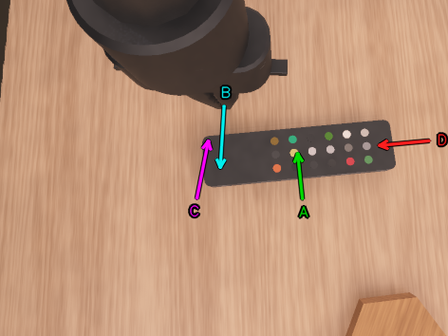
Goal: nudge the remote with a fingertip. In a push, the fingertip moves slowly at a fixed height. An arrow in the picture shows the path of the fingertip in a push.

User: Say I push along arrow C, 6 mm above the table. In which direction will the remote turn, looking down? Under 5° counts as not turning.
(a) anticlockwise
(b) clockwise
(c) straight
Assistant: b
